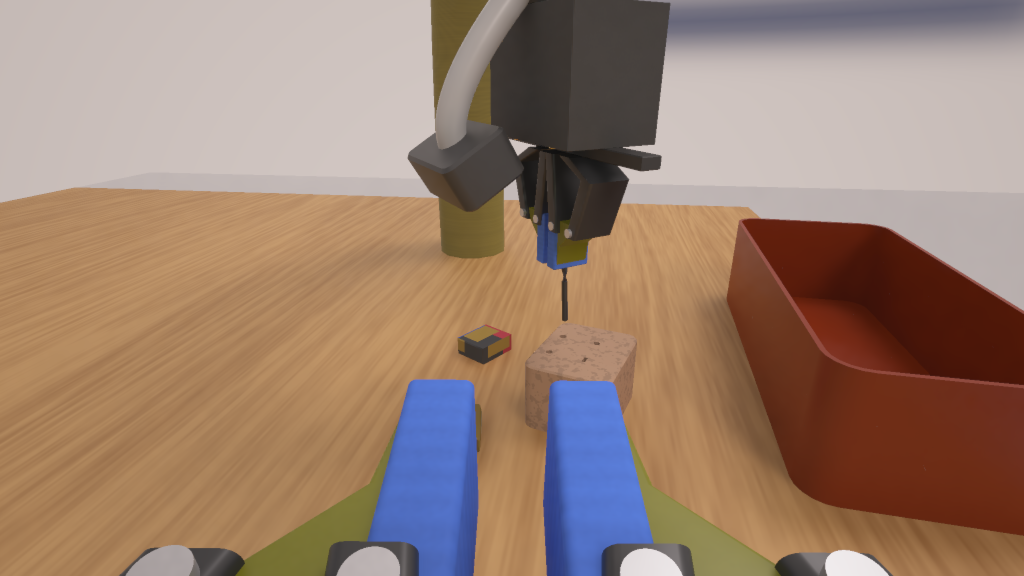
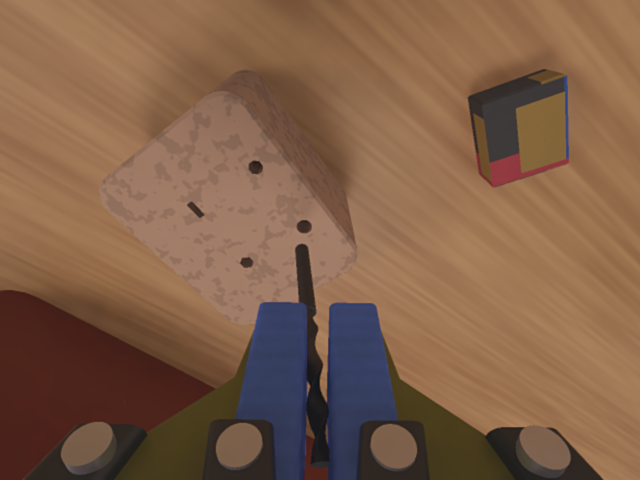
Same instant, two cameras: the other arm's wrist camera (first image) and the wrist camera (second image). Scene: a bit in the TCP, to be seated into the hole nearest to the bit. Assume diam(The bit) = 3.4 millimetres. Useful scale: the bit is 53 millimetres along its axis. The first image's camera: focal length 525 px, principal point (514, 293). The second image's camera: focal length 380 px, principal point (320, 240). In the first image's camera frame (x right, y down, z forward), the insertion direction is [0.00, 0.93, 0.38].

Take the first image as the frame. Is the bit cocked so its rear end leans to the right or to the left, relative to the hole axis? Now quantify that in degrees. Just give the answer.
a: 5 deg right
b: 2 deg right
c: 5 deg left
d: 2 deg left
d

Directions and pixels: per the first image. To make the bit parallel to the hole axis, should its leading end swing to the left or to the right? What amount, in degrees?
2 deg left

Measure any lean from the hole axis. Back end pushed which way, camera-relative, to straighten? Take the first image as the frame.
Toward the camera.

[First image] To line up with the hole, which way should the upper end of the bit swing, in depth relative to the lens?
Toward the lens
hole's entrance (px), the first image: (563, 336)
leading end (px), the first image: (564, 320)
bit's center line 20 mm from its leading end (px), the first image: (564, 287)
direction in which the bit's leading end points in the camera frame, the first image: [0.04, 0.95, 0.32]
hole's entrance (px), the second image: (304, 226)
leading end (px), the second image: (301, 248)
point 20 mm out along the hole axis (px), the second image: (303, 269)
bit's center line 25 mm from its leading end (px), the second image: (308, 317)
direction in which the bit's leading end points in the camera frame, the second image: [-0.09, -0.52, 0.85]
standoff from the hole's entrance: 10.4 mm
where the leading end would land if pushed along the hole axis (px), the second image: (302, 228)
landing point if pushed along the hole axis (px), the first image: (564, 336)

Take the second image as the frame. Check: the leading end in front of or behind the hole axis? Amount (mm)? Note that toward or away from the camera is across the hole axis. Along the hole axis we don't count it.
0.5 mm behind

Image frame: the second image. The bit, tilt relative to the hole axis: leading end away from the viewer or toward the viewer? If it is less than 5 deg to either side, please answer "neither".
neither

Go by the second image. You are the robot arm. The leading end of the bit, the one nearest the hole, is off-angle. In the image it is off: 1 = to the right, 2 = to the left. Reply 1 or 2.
2

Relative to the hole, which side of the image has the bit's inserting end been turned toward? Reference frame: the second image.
Left
